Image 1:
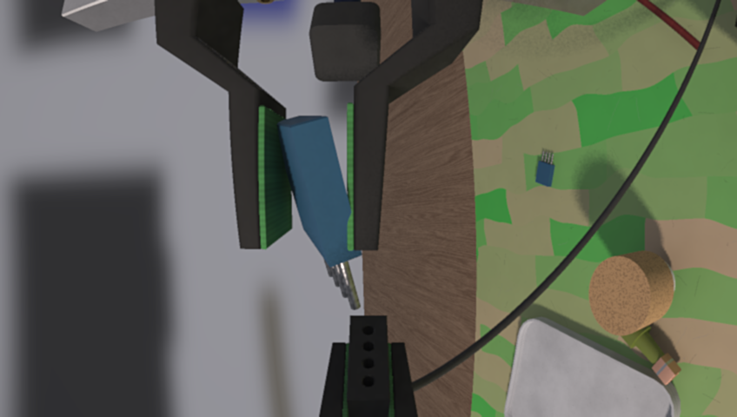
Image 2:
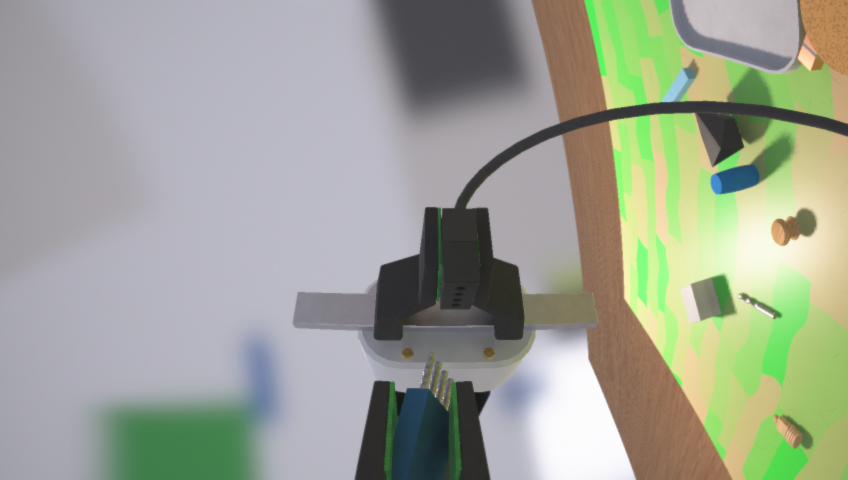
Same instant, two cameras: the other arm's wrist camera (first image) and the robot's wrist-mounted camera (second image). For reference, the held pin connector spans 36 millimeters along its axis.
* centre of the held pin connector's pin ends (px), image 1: x=343, y=289
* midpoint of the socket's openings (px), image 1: x=368, y=354
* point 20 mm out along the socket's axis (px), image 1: x=368, y=308
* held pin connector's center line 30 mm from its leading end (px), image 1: x=304, y=152
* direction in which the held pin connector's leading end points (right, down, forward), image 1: [0.21, 0.92, 0.34]
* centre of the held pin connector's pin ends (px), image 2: x=441, y=367
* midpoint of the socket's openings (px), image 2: x=458, y=297
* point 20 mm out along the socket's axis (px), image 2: x=459, y=362
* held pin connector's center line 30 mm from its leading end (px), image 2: x=418, y=469
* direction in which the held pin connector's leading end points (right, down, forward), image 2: [0.22, -0.70, 0.68]
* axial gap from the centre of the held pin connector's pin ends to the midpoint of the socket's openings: 22.0 mm
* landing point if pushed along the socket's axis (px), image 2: x=441, y=293
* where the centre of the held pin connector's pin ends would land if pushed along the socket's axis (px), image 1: x=347, y=343

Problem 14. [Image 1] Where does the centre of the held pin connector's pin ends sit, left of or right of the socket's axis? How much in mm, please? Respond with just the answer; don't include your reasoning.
left, 5.1 mm

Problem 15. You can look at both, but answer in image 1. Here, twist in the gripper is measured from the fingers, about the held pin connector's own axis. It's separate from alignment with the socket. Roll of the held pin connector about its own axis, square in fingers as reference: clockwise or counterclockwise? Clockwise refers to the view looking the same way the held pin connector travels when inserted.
counterclockwise

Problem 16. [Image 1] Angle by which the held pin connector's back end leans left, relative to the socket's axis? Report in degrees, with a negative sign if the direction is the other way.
11

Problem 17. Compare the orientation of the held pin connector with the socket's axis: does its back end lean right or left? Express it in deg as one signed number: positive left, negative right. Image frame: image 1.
11

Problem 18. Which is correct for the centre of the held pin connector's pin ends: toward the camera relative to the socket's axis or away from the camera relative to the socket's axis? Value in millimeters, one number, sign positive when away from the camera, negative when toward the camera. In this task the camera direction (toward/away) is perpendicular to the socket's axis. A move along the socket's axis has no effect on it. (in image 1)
3.6

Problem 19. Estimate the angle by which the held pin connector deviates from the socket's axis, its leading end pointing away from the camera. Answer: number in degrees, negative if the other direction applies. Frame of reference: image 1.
-17

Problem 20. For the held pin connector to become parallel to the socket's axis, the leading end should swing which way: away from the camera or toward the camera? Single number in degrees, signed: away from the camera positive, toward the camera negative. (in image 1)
17

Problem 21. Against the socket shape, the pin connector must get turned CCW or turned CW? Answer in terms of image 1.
CW

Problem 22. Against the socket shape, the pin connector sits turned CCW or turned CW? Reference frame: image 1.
CCW
